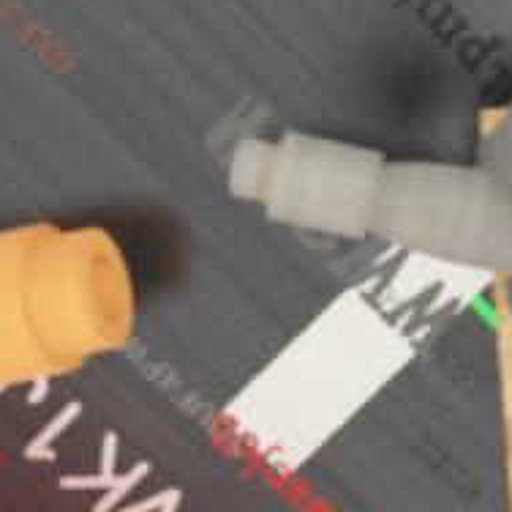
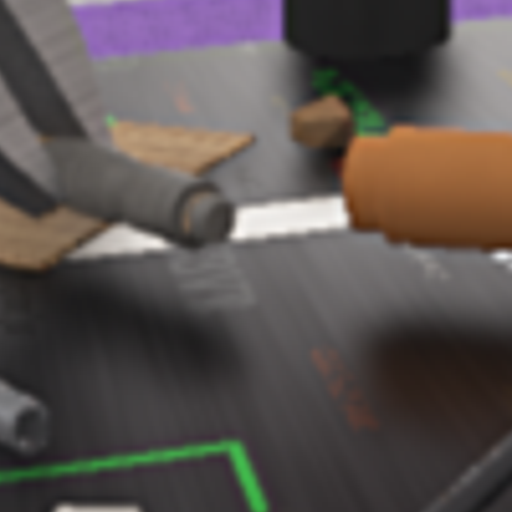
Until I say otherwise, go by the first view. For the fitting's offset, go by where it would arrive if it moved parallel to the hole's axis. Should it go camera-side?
Yes.

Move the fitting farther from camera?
No

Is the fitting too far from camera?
Yes

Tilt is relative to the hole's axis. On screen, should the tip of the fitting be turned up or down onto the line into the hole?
down

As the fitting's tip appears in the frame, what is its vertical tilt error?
Tip tilted up

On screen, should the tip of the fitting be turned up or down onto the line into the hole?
down

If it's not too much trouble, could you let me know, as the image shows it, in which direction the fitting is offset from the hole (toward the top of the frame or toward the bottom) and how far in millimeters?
Toward the top of the frame, 13 mm

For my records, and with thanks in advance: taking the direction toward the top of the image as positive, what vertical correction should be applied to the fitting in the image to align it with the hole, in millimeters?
-13 mm
